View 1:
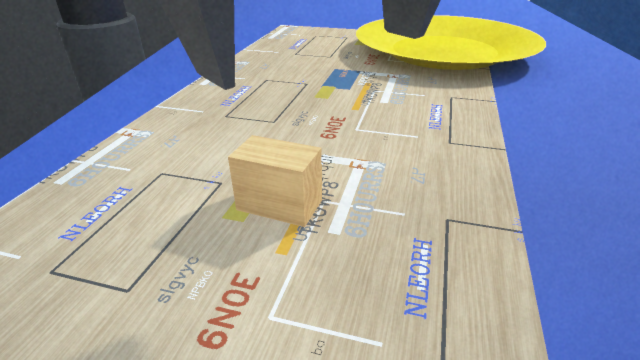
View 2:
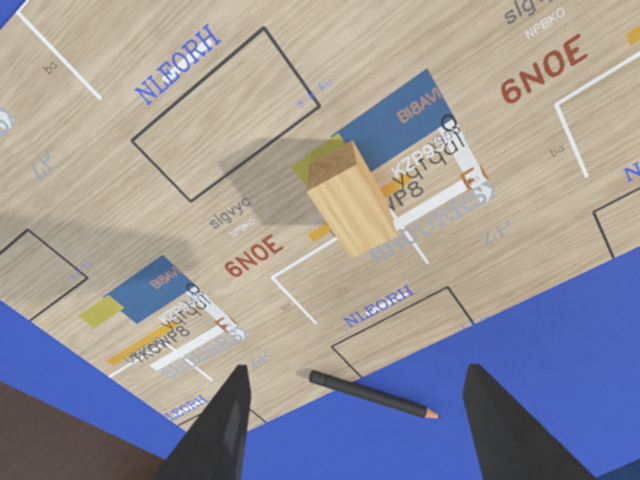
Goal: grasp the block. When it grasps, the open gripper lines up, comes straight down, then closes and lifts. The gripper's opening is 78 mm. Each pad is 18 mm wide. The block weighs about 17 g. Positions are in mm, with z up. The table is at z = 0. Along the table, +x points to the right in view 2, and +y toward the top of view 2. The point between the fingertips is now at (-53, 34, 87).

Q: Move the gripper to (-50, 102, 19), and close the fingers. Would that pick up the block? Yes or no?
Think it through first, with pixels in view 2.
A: Open fingertips: (266, 139) and (452, 136)
Their height above the table: 19 mm
Way in: clear.
The fingers overlap it by 13 mm from their tips.
They meet a corner or a slope.
That's too steep for friction to hold.
Answer: No

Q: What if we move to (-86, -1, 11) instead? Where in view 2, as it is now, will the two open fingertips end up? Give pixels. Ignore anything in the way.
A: (216, 313) and (355, 312)

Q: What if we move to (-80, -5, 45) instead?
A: (215, 366) and (372, 365)

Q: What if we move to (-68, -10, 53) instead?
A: (236, 385) and (396, 384)

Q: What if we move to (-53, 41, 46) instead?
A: (262, 294) and (440, 293)

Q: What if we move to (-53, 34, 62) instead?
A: (258, 331) and (447, 329)

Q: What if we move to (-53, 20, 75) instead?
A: (257, 379) and (450, 378)

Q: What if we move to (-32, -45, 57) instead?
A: (310, 436) and (460, 436)

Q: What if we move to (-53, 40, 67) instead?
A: (256, 329) and (453, 328)
